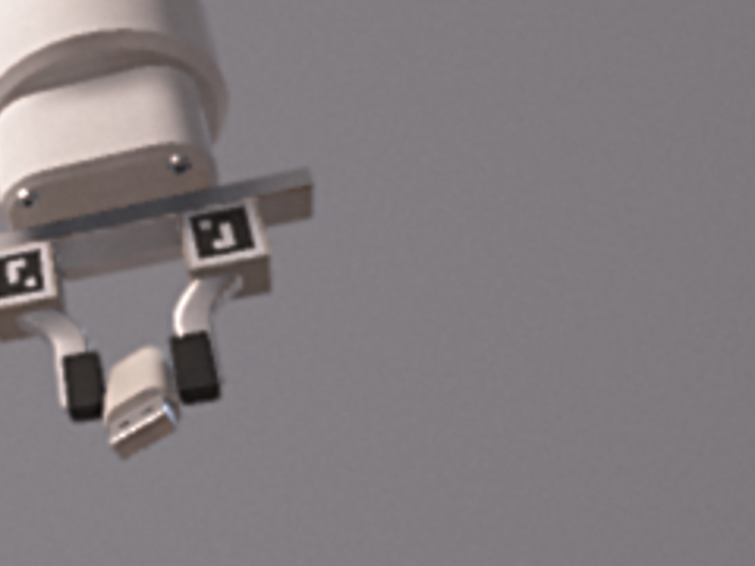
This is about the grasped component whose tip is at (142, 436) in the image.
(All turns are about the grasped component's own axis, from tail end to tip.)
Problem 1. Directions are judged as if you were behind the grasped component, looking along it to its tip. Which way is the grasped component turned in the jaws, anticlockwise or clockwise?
Clockwise
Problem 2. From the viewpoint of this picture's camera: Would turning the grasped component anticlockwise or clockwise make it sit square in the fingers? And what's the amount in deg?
23 deg clockwise
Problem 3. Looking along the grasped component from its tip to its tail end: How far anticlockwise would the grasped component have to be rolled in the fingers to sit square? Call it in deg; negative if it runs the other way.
-23
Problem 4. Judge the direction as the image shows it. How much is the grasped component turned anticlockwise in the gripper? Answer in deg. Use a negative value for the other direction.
23
